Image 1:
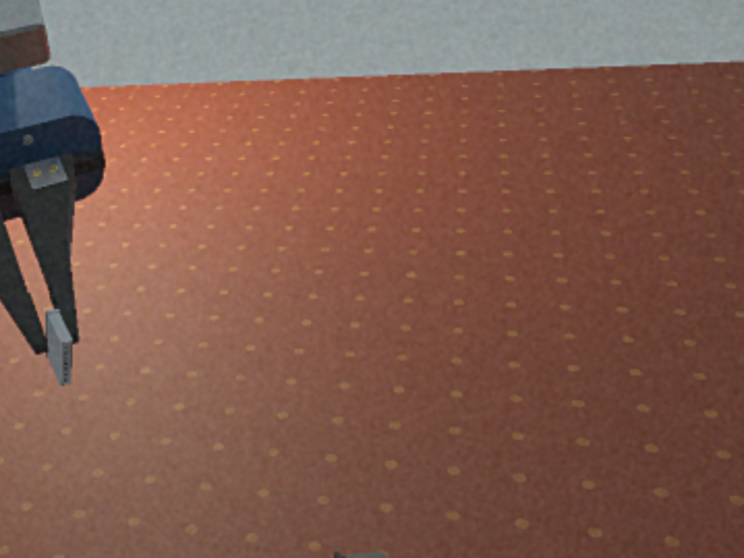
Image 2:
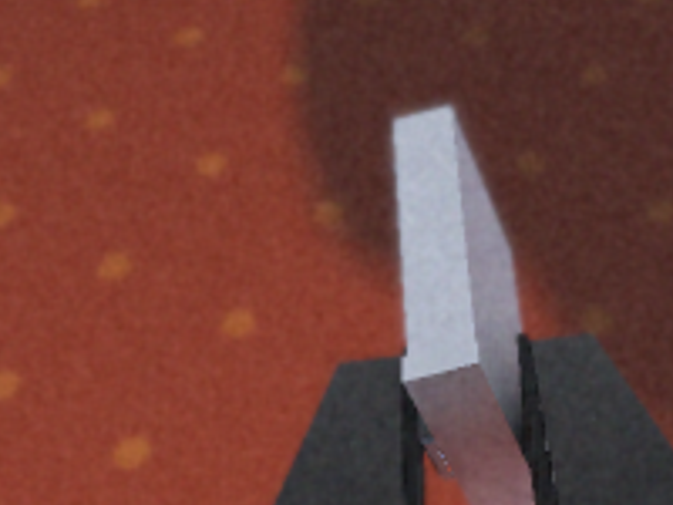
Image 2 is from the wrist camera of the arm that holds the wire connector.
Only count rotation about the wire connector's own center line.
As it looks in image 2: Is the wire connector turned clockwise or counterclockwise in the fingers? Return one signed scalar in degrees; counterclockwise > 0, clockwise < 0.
12
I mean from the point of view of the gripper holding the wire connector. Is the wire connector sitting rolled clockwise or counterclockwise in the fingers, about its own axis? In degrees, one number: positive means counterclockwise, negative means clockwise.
12
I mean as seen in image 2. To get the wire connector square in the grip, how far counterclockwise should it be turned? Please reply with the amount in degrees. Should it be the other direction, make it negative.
-12
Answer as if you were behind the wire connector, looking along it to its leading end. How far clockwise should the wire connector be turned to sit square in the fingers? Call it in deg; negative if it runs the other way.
12
